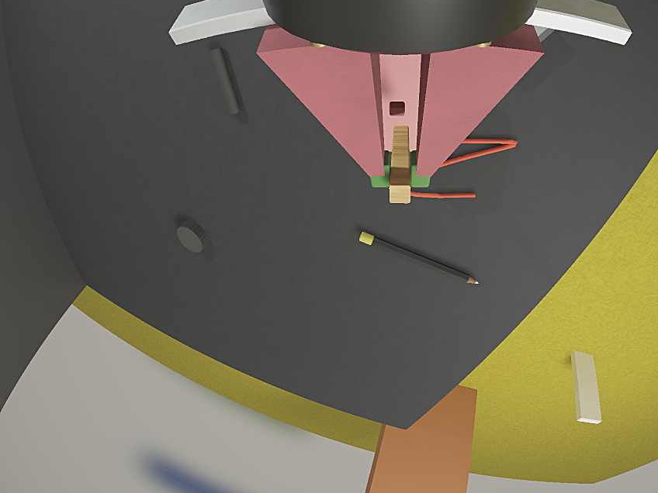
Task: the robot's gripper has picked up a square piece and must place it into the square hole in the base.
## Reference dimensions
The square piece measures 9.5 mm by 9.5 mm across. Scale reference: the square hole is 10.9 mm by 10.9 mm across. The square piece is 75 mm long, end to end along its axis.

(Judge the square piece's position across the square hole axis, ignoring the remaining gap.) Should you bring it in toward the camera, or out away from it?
In toward the camera
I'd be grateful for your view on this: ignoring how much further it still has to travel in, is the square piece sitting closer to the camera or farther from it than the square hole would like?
farther
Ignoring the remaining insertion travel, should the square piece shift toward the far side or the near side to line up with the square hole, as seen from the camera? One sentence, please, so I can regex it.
It should shift toward the near side.
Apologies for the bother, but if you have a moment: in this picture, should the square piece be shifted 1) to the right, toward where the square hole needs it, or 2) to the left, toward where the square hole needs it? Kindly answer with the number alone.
2
